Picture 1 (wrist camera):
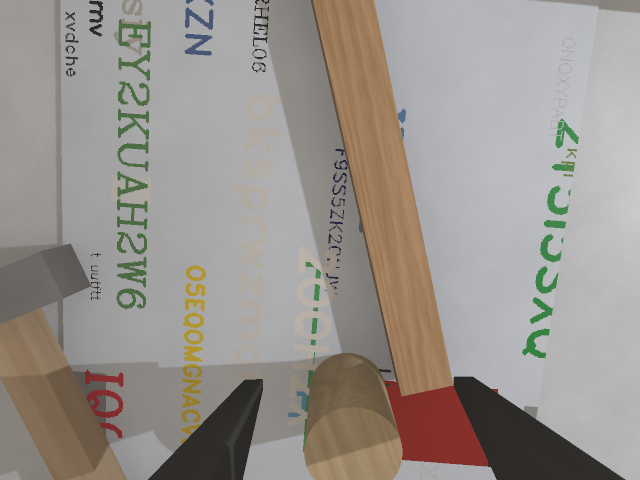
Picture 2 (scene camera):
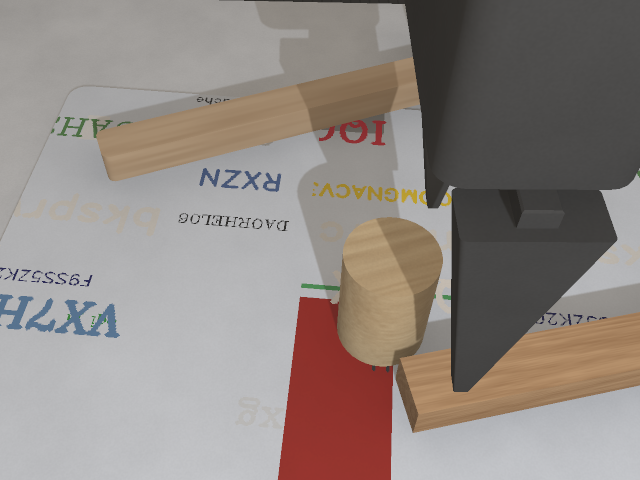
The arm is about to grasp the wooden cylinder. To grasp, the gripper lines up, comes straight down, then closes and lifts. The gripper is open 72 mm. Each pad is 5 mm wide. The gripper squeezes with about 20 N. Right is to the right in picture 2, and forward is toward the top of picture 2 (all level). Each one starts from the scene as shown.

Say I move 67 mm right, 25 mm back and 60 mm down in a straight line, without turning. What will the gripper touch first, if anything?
The table

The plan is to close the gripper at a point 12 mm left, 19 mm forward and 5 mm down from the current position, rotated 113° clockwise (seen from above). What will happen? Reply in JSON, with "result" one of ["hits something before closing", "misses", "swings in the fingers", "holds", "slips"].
{"result": "slips"}

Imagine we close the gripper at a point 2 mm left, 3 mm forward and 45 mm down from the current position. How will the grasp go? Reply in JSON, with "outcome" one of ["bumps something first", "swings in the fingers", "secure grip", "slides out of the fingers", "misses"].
{"outcome": "bumps something first"}

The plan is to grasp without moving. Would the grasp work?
No

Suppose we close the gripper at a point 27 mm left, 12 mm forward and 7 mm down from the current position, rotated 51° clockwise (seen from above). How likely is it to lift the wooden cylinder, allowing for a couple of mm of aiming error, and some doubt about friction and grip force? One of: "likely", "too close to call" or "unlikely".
too close to call

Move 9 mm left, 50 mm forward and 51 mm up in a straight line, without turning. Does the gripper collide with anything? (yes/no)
no
